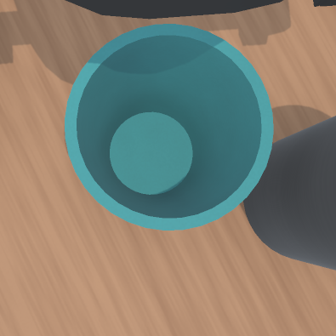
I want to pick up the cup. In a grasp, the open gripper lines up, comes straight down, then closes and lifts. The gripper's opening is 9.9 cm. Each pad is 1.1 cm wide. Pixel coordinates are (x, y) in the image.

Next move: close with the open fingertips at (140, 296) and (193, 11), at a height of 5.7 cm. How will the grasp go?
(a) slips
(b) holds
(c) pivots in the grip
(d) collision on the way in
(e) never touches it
b
